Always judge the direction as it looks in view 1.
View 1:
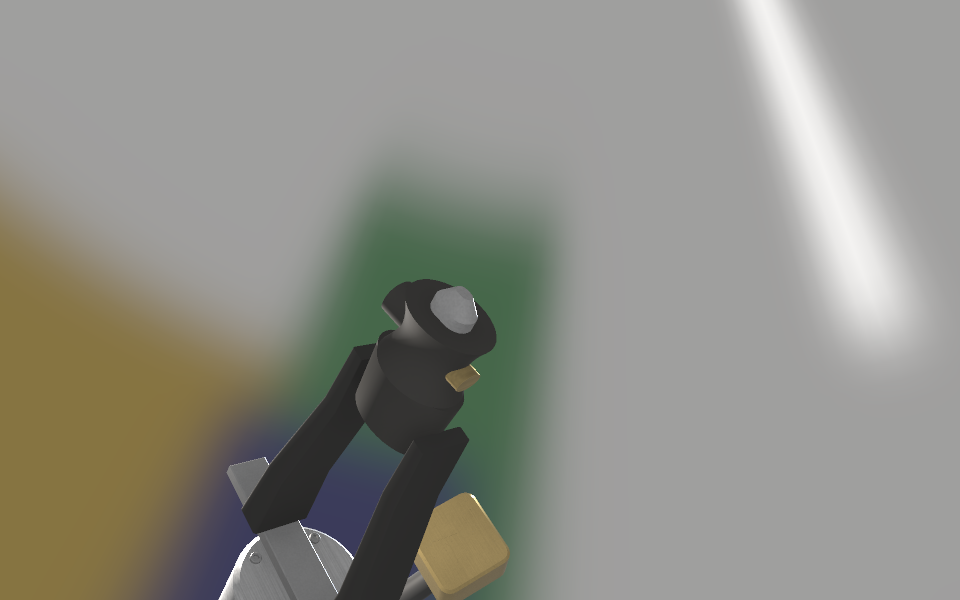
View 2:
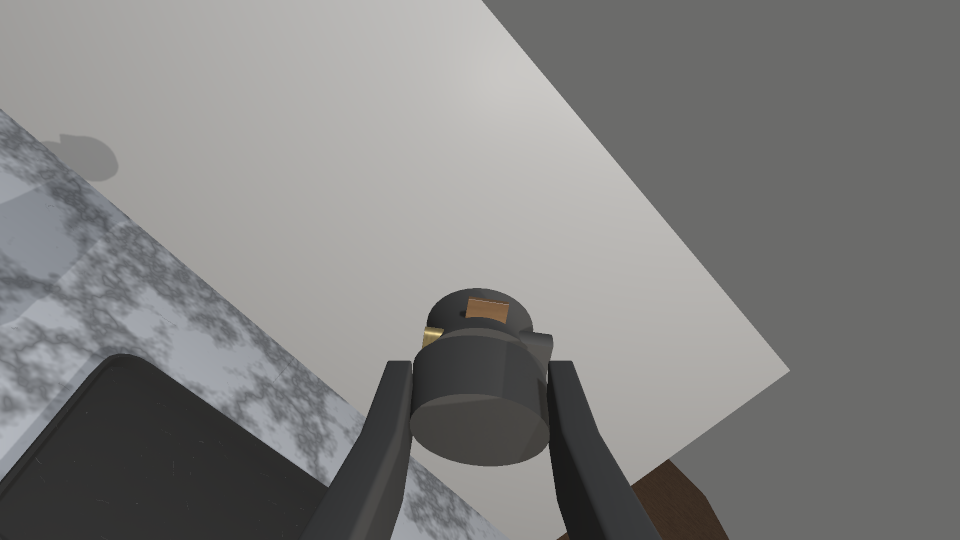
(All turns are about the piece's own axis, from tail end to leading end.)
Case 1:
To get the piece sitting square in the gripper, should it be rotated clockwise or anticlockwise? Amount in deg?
Clockwise, 9°
